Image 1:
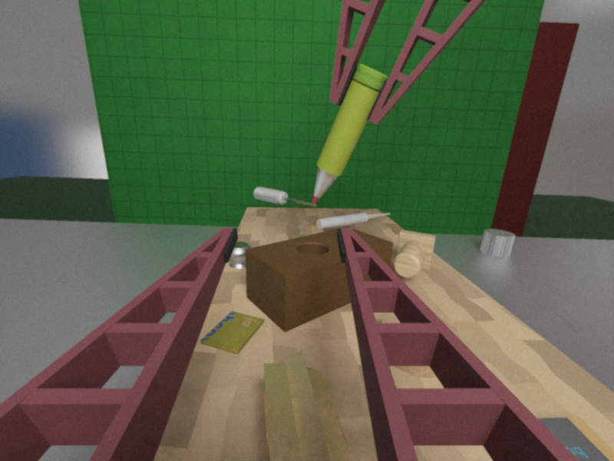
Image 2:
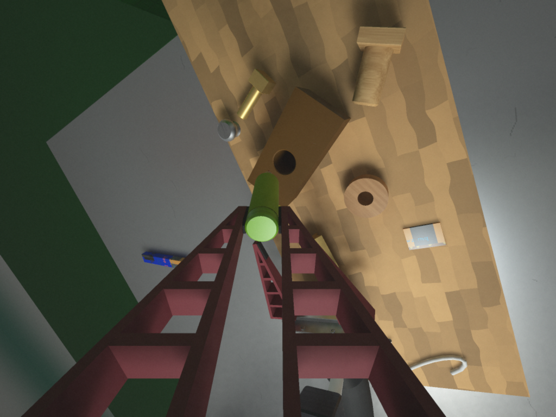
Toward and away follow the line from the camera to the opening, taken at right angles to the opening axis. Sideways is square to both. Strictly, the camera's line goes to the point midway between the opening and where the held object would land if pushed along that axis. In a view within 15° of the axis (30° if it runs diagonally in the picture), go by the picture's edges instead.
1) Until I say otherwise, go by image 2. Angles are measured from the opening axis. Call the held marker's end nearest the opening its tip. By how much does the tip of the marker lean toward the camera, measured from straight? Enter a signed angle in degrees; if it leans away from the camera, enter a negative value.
-18°
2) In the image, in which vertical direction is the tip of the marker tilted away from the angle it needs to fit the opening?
Up
